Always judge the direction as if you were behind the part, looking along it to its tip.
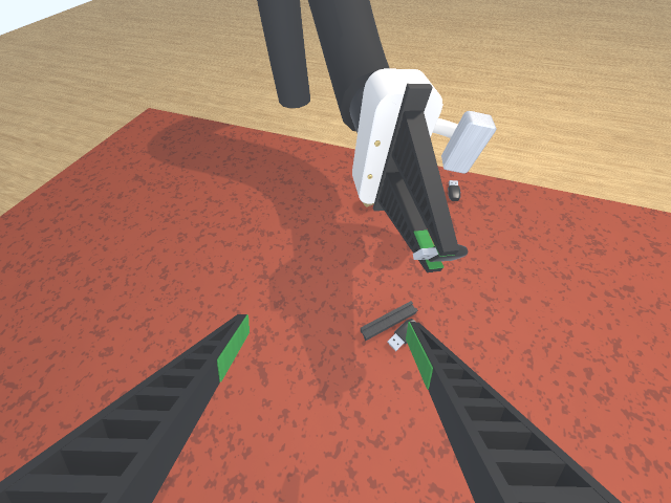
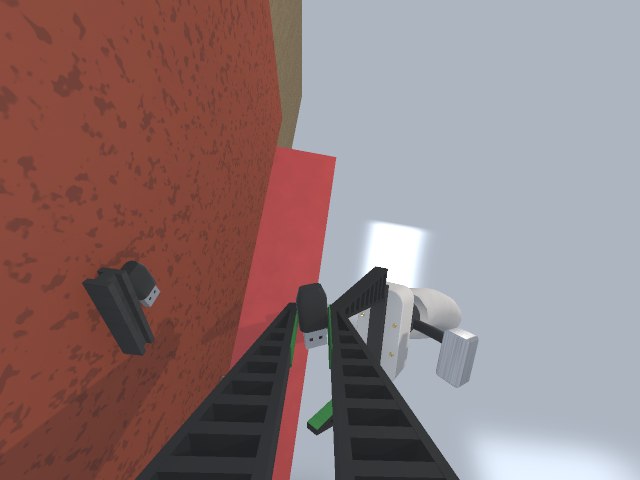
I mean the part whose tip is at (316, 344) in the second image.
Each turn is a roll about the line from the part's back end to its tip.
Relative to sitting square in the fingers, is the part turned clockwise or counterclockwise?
counterclockwise

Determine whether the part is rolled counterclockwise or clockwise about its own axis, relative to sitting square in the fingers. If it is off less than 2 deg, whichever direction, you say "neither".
counterclockwise
